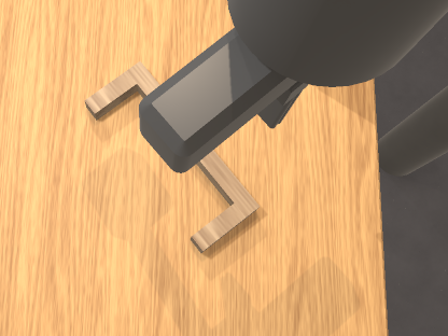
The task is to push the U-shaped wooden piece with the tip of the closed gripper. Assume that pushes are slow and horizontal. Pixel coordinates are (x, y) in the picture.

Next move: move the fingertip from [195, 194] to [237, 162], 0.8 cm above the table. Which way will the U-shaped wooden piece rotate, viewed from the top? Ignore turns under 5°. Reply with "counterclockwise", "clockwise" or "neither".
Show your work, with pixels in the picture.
In the picture, it goes mostly right.
The center of mass is at [180, 147].
The push's line passes below the center of mass.
Pushing right, below the center of mass, turns it counterclockwise.
Answer: counterclockwise
